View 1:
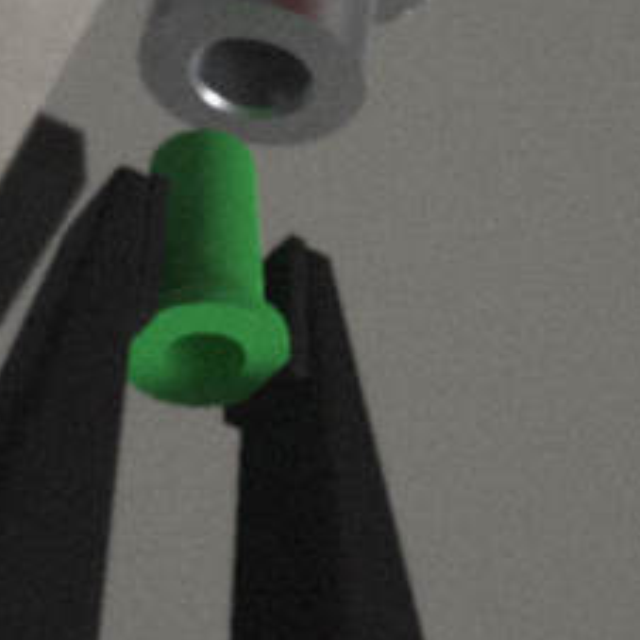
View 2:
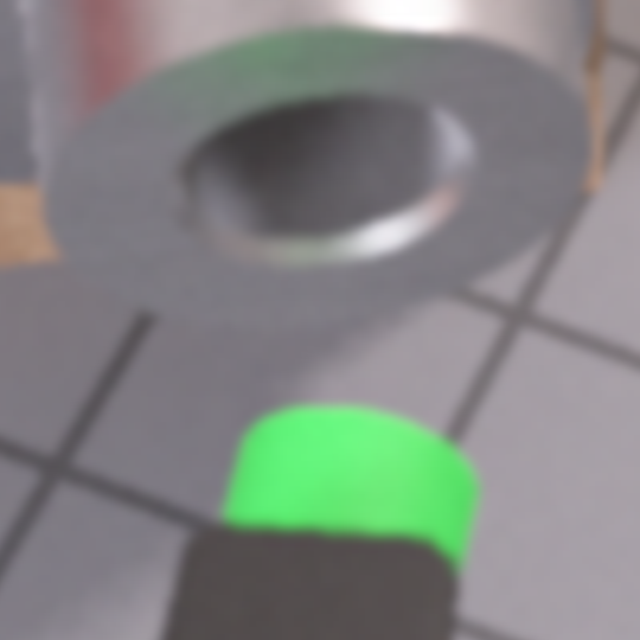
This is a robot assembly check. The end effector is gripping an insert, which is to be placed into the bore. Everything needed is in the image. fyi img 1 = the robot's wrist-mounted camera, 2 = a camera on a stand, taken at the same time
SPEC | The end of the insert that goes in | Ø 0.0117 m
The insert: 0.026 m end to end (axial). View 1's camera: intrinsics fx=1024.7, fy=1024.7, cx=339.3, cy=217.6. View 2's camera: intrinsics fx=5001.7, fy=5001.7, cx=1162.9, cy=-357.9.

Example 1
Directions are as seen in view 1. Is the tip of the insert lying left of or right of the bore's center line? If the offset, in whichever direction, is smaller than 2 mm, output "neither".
Left

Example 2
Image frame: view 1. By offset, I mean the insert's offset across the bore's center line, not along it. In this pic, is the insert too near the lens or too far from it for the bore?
Too near

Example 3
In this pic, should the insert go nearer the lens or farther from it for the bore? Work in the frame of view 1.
Farther

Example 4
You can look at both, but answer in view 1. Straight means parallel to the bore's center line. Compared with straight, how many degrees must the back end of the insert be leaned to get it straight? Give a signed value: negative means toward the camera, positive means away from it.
+16.4°

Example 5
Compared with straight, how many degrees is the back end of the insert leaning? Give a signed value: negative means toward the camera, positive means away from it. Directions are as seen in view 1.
-16.4°

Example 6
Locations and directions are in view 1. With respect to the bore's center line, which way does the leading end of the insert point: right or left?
Left

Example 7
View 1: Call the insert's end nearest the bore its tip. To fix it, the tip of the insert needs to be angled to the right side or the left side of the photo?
It needs to be angled to the right side.
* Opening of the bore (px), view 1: (251, 80)
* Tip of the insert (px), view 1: (202, 169)
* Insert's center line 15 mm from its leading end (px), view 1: (203, 269)
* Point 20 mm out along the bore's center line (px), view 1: (224, 223)
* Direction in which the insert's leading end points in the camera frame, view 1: [-0.10, -0.71, 0.70]
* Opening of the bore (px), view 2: (322, 181)
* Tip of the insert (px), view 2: (360, 473)
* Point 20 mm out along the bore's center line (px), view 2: (368, 531)
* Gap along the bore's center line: 1.5 cm
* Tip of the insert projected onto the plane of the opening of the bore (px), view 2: (327, 221)
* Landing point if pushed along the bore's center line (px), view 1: (223, 66)

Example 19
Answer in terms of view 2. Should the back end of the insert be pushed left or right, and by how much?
Right, 18.3°
